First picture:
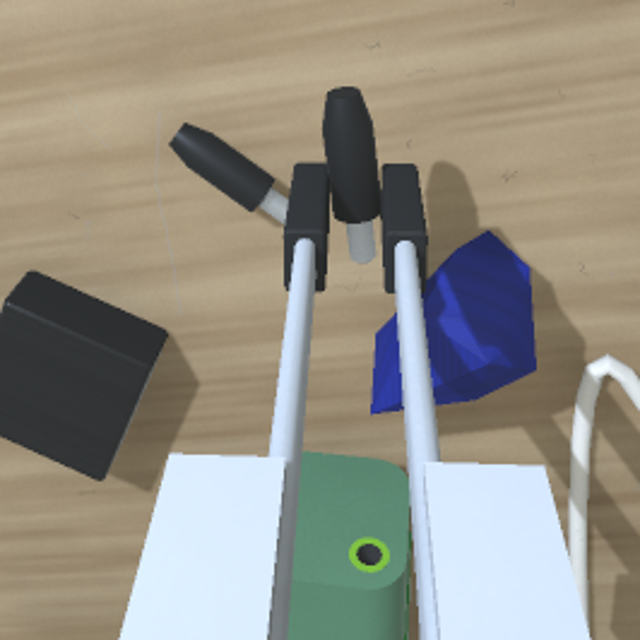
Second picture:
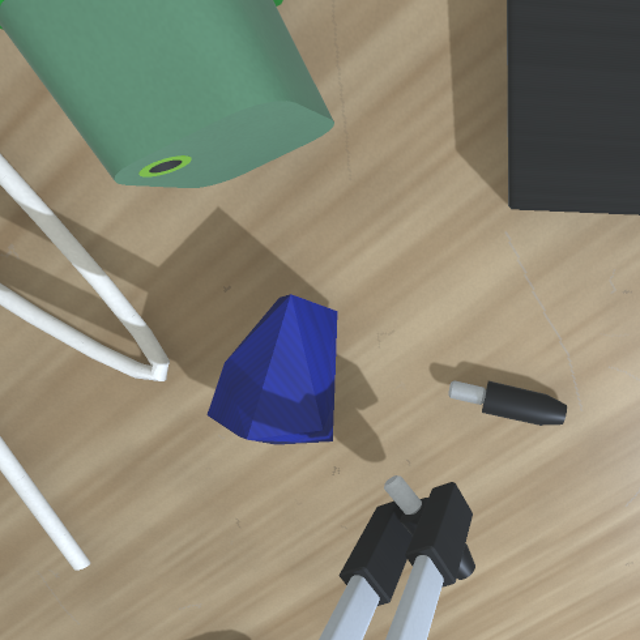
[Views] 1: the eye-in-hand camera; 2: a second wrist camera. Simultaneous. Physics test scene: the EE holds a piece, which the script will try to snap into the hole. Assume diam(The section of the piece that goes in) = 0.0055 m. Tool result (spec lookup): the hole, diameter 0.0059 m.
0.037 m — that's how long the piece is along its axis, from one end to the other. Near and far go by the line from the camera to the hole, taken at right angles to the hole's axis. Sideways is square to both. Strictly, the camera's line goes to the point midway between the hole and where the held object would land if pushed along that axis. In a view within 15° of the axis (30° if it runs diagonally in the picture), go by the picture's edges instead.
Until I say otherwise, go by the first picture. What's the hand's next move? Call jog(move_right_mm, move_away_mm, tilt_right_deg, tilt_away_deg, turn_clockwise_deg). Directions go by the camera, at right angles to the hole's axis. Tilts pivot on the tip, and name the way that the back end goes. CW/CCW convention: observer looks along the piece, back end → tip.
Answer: jog(1.8, -2.2, 6, 0, 0)
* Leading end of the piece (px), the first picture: (363, 258)
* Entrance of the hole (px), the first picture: (369, 554)
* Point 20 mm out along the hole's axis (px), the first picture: (369, 485)
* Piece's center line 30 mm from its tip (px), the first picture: (347, 125)
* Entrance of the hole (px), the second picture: (165, 166)
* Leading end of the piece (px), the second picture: (390, 480)
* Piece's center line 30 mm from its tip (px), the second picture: (453, 556)
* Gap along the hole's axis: 76.5 mm
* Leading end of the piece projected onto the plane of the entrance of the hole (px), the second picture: (181, 162)
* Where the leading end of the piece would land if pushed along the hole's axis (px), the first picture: (361, 546)

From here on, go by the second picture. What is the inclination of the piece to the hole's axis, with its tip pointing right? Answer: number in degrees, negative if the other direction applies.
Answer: -6
